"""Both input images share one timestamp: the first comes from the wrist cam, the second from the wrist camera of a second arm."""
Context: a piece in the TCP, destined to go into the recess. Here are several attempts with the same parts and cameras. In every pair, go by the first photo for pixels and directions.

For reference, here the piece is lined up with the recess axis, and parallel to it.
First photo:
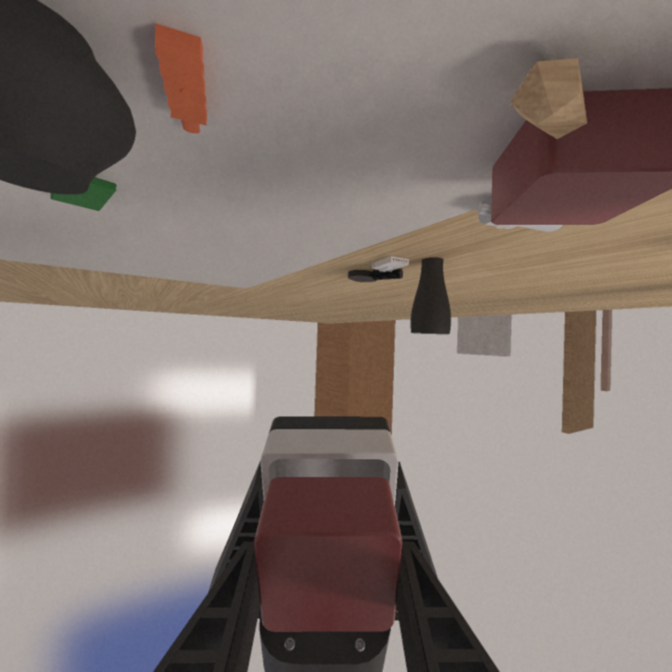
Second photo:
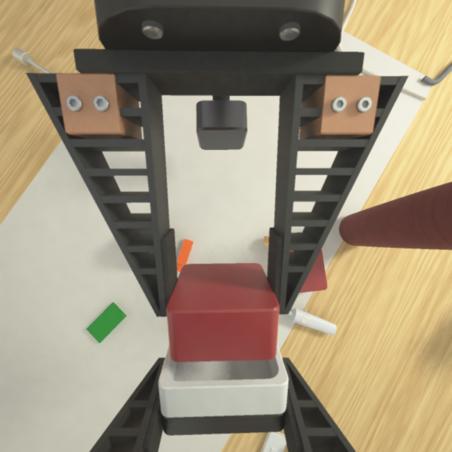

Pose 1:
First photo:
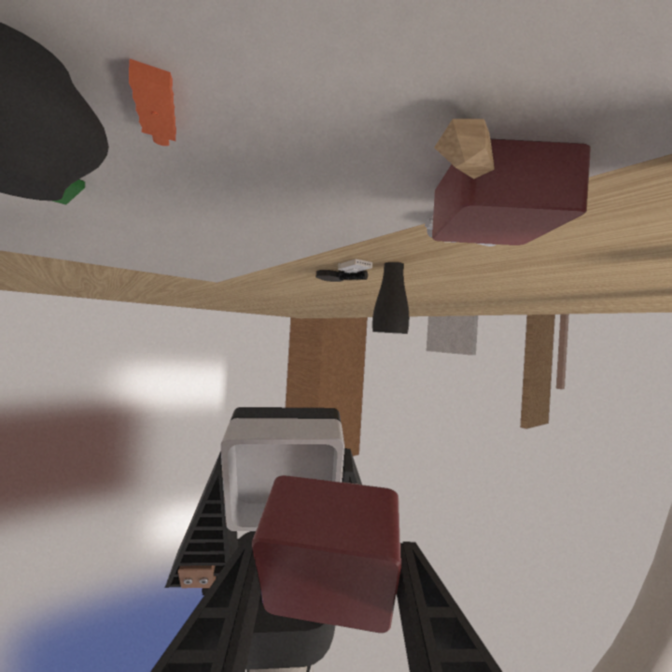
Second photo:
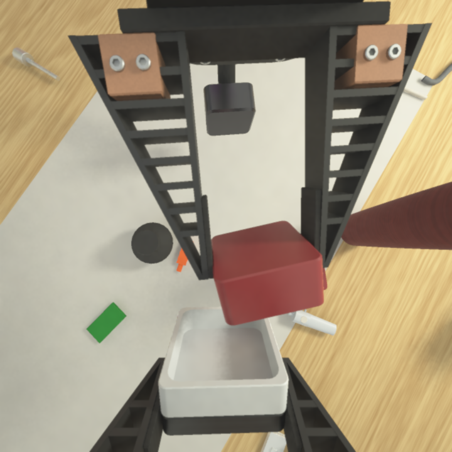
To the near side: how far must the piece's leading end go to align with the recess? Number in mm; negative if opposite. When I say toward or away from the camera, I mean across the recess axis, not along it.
-7.1
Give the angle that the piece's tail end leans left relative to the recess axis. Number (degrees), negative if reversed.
12
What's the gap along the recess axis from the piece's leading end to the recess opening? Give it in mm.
22.7 mm
